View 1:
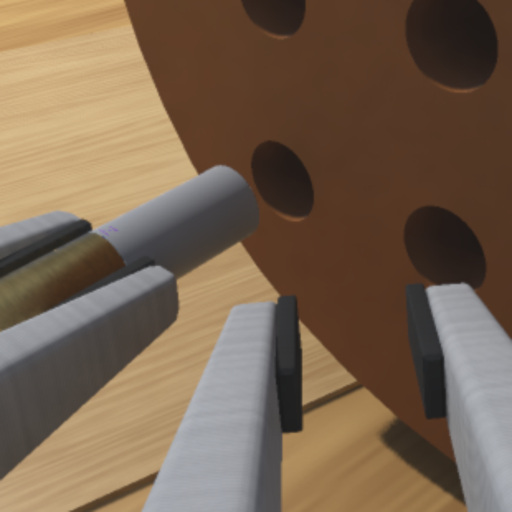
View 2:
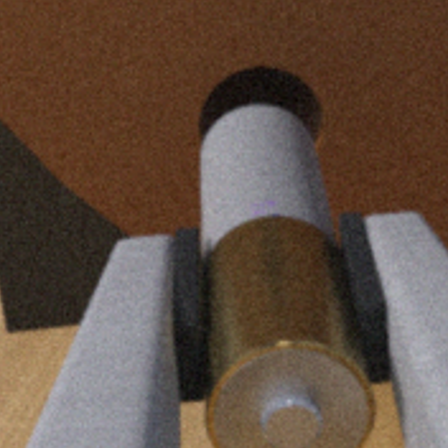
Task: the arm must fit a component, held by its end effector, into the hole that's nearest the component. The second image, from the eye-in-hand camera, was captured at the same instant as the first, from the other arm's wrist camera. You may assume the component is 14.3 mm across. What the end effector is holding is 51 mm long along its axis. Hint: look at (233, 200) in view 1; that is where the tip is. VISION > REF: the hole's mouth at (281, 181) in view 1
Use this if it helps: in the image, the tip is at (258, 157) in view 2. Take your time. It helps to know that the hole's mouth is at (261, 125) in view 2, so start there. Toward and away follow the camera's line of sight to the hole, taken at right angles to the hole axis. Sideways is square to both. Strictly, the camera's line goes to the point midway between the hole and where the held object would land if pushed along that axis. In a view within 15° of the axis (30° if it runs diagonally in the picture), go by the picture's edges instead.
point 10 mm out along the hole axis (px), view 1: (244, 202)
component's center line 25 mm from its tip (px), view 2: (271, 261)
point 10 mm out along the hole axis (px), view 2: (265, 157)
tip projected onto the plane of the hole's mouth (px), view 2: (254, 120)
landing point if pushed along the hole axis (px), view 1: (278, 175)
